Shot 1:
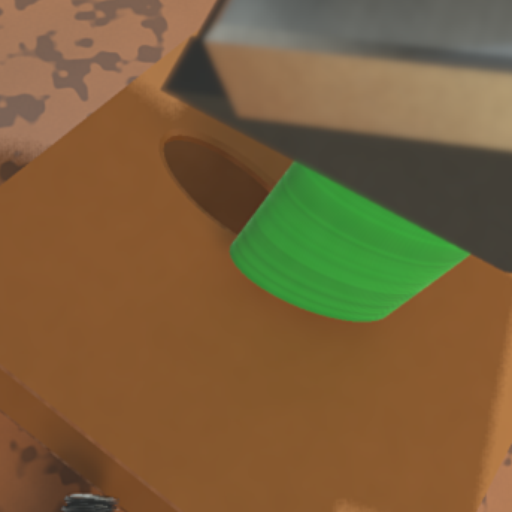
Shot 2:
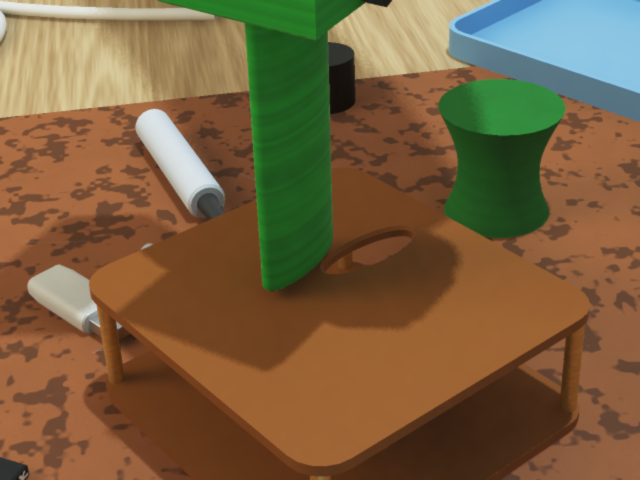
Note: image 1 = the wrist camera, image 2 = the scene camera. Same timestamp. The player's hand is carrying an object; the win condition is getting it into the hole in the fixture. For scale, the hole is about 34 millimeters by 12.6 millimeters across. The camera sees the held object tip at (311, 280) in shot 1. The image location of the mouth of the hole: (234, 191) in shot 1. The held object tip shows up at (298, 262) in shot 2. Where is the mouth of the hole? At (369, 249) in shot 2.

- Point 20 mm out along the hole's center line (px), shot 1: (258, 150)
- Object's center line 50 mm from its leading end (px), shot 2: (291, 112)
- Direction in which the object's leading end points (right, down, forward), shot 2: [0.03, 0.82, 0.58]
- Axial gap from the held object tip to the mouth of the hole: 2.9 mm
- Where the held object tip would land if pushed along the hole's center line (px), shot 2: (299, 270)
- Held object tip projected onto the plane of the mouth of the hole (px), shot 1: (306, 285)
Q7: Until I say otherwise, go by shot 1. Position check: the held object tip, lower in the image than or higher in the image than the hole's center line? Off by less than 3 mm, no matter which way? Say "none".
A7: Lower
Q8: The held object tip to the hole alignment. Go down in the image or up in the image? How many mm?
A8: Up, 16.2 mm
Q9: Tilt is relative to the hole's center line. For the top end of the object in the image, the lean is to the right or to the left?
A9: right
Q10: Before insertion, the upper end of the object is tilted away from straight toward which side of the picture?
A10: Right
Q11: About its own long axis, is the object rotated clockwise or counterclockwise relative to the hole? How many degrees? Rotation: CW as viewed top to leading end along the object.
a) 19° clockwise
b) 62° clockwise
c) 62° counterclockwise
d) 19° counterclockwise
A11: d
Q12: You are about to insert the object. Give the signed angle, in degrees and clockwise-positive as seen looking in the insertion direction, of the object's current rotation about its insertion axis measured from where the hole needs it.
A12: -19°
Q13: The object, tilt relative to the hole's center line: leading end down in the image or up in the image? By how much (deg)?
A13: Down, 1°
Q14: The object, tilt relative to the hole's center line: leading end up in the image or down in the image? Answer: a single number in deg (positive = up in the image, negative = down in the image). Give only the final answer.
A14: -1
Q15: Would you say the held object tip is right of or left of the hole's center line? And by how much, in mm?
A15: Right, 16.8 mm
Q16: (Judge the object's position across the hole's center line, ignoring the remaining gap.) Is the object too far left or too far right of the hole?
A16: right
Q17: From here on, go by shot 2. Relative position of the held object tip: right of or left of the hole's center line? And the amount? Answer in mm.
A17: Left, 21.0 mm
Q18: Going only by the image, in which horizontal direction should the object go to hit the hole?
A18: Rightward
